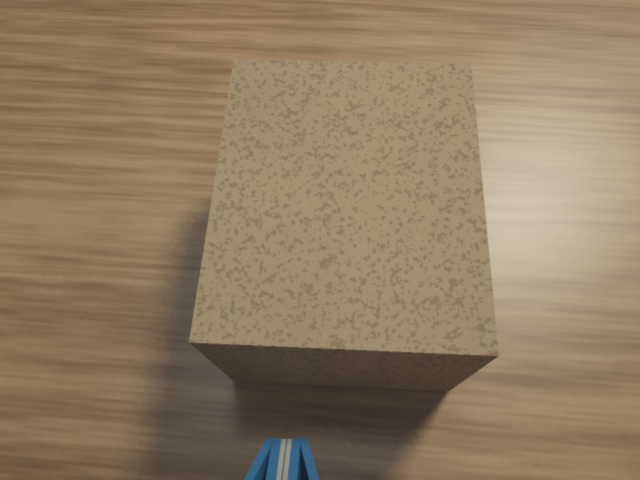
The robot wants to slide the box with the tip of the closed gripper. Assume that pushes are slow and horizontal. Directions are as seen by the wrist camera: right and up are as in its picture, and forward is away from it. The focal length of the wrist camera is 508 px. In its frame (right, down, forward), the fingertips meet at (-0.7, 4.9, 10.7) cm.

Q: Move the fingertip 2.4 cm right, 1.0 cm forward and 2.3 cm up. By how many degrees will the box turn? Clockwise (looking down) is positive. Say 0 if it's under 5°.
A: -14
